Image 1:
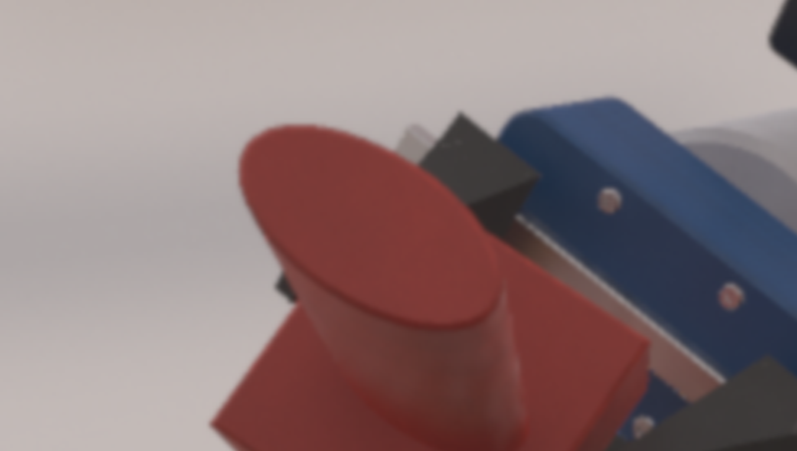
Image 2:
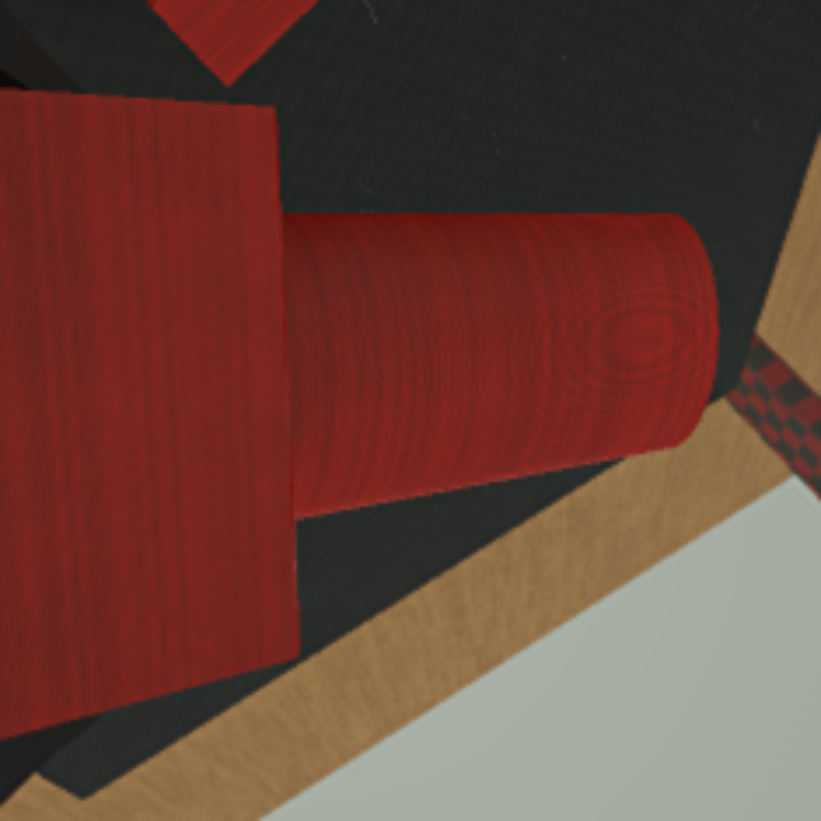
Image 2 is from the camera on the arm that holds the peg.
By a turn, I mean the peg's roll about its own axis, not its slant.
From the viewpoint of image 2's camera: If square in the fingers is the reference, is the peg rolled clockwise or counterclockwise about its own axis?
clockwise
